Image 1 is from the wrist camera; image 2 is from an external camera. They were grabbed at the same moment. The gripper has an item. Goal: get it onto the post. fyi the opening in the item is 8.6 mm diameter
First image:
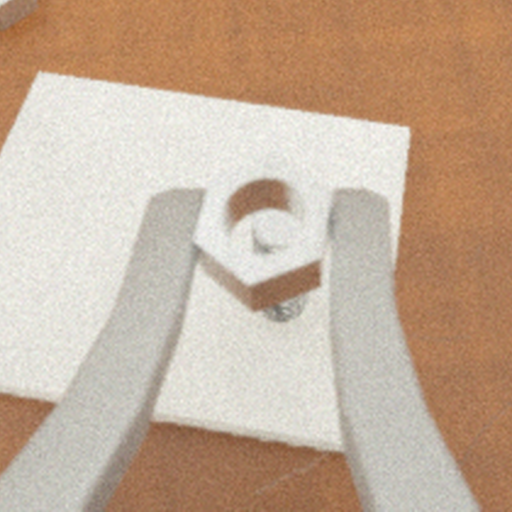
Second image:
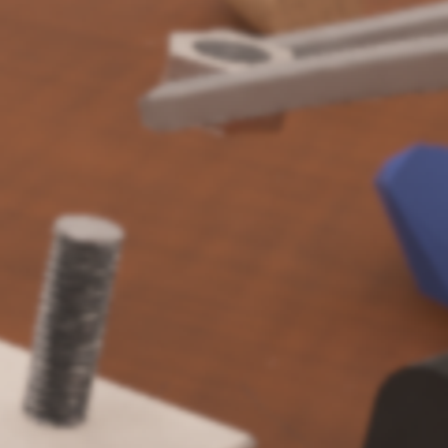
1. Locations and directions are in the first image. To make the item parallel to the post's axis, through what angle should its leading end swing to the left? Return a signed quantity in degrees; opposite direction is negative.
2.7

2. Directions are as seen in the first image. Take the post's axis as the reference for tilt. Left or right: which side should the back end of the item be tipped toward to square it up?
Right

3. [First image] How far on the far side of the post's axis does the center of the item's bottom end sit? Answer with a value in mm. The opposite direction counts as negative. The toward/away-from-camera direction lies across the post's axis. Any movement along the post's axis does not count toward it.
-12.1

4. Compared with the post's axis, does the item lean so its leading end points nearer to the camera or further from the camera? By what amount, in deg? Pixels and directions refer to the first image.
Nearer, 0.3°
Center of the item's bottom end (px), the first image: [268, 246]
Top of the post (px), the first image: [281, 218]
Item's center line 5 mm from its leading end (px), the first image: [265, 223]
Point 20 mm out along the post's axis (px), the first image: [281, 130]
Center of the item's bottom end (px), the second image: [219, 113]
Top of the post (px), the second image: [89, 227]
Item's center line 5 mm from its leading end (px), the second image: [228, 68]
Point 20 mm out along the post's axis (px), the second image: [123, 51]
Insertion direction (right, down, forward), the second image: [-0.13, 0.89, 0.43]
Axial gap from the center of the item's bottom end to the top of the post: 16.3 mm
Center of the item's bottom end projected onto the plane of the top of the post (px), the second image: [188, 258]
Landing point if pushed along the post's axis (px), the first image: [269, 312]

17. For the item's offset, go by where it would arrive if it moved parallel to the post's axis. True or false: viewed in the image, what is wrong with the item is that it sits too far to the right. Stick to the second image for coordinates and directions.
True
